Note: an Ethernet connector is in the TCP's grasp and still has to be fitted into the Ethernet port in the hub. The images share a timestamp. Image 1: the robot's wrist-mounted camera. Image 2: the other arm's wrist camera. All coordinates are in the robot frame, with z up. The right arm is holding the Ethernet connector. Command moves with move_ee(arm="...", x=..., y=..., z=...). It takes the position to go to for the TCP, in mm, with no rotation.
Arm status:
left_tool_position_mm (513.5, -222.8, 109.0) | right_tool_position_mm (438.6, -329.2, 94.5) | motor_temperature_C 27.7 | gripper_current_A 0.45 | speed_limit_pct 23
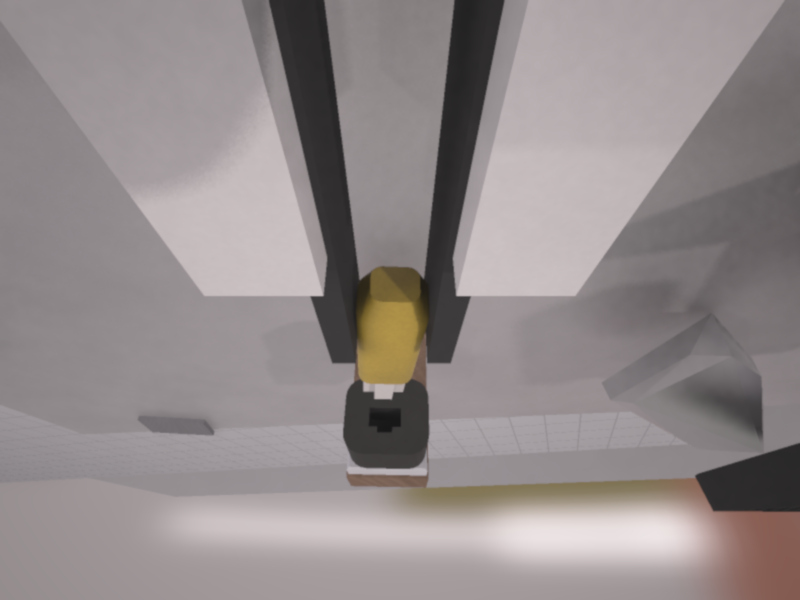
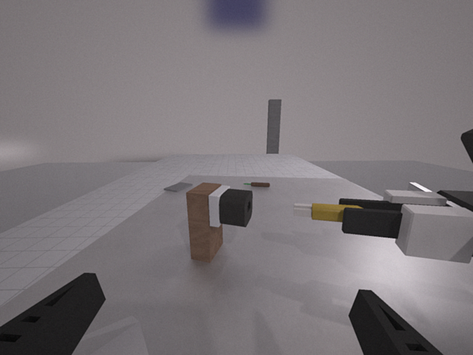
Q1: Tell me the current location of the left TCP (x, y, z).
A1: (513.5, -222.8, 109.0)
